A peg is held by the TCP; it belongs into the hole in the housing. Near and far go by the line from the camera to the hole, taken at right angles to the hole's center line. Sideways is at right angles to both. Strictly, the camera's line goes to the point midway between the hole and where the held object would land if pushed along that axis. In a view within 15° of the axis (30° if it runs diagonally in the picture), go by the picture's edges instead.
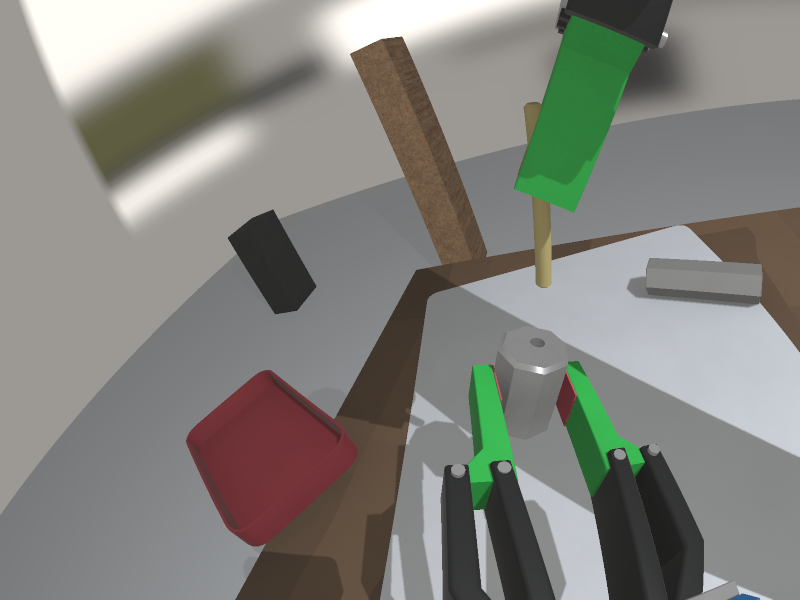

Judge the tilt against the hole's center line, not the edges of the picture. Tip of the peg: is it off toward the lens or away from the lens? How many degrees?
Away from the lens, 8°
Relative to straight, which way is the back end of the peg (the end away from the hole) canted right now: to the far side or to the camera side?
Camera side
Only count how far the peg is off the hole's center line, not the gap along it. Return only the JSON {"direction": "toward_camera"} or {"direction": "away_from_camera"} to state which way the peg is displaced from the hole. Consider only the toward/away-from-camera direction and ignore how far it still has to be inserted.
{"direction": "toward_camera"}
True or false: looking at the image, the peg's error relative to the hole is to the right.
False
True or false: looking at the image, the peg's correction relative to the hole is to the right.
True
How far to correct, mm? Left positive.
-2.2 mm
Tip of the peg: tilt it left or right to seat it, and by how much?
Left by 9°
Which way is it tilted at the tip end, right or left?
right
